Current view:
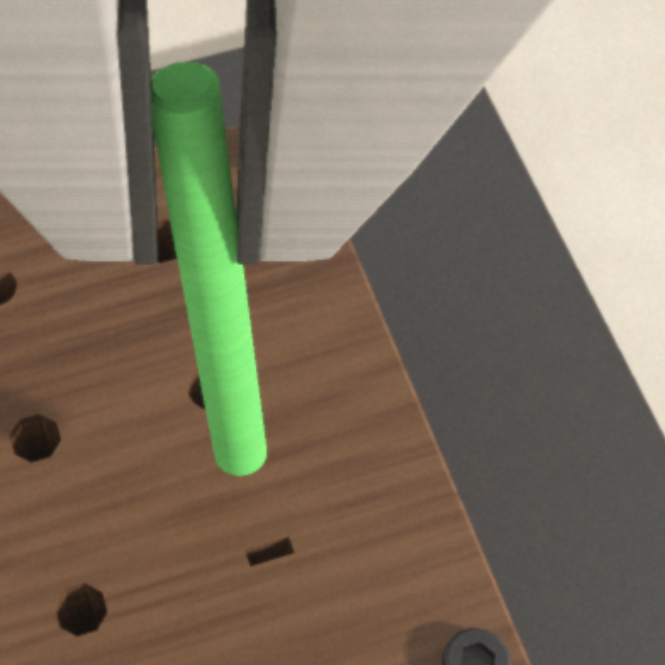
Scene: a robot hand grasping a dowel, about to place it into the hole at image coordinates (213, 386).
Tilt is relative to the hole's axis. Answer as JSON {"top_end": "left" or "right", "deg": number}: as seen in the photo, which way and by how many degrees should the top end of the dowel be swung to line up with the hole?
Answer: {"top_end": "right", "deg": 5}
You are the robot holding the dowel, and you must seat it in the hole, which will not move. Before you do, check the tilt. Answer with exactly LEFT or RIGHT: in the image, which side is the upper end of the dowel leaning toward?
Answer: LEFT
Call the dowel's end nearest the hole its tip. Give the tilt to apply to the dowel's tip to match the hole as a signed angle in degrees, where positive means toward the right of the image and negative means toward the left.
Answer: -5°
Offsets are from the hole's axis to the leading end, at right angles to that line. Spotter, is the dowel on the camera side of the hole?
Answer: Yes
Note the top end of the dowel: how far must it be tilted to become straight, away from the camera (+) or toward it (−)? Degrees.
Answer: -9°
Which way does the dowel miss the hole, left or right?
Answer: right
